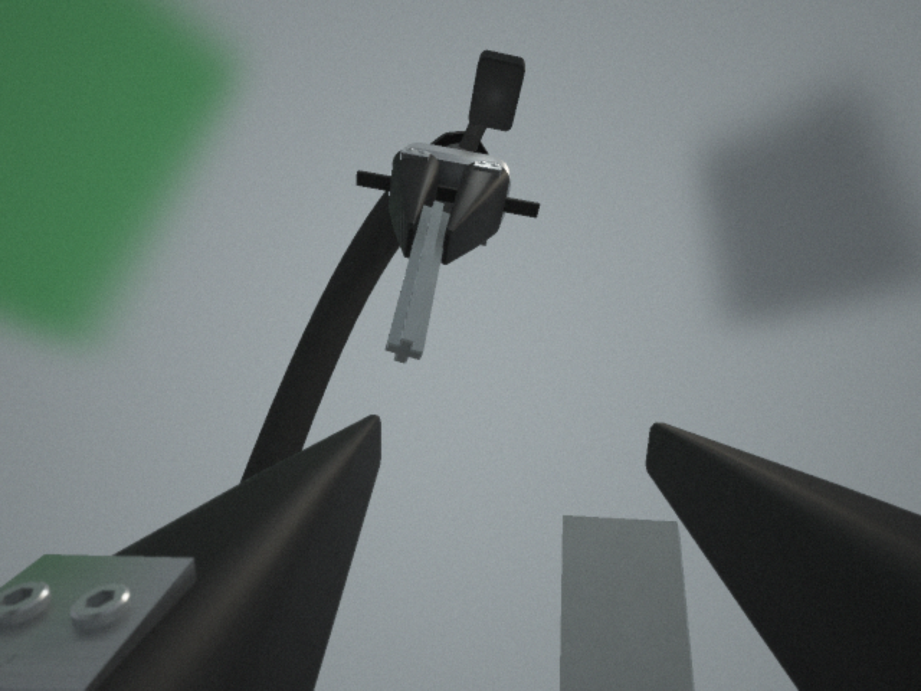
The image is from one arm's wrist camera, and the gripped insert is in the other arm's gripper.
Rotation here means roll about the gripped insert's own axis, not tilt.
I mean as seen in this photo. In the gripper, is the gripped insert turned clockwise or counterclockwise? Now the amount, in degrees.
11° clockwise
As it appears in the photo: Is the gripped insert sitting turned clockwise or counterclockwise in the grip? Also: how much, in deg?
11° clockwise
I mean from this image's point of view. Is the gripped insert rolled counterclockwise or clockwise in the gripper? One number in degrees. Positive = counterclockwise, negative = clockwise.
-11
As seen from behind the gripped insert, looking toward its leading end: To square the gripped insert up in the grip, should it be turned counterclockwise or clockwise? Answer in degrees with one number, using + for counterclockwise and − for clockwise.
-11
